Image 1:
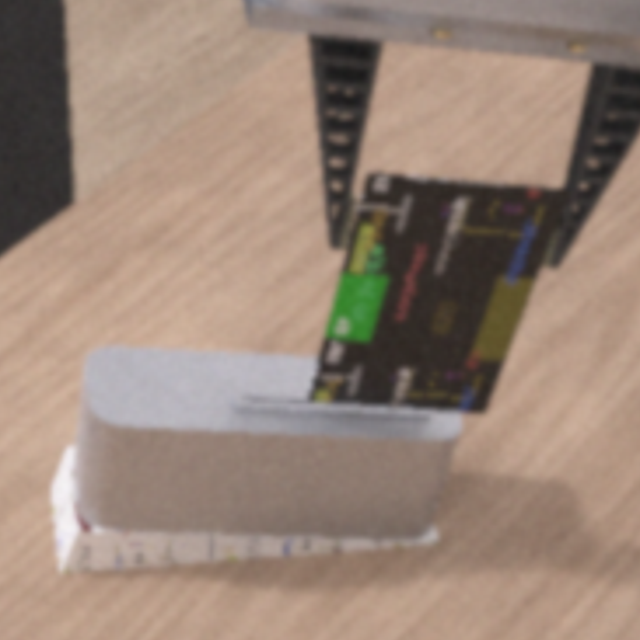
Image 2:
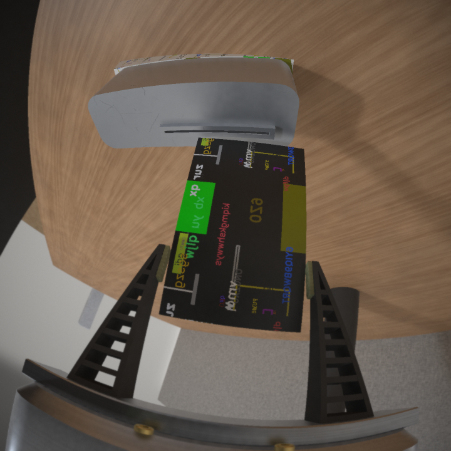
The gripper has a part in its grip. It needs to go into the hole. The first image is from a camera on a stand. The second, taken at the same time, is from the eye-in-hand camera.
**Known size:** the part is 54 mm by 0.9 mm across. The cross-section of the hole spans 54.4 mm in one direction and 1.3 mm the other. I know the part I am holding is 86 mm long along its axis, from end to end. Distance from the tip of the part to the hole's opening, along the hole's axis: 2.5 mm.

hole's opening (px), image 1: (331, 402)
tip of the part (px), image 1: (396, 407)
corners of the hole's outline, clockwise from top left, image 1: (244, 397), (416, 405), (417, 408), (245, 400)
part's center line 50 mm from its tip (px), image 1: (436, 283)
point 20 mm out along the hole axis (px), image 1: (345, 346)
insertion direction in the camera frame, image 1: [-0.14, 0.67, 0.73]
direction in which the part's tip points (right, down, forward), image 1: [-0.14, 0.52, 0.84]
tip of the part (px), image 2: (251, 142)
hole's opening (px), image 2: (215, 131)
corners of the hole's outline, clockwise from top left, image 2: (166, 131), (267, 132), (267, 134), (166, 133)
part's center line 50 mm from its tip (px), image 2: (241, 235)
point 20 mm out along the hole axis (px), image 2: (208, 156)
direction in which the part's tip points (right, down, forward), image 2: [0.13, -0.92, 0.38]
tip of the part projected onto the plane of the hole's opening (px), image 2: (251, 139)
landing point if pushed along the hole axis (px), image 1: (394, 414)

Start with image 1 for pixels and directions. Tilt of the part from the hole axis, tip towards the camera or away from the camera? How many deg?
away, 10°

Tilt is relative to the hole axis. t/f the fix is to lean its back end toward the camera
false

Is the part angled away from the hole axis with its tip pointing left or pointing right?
left

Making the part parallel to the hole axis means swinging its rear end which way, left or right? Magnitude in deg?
left, 2°

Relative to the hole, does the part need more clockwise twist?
No.

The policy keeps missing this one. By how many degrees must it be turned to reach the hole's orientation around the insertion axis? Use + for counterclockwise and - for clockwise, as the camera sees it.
3°
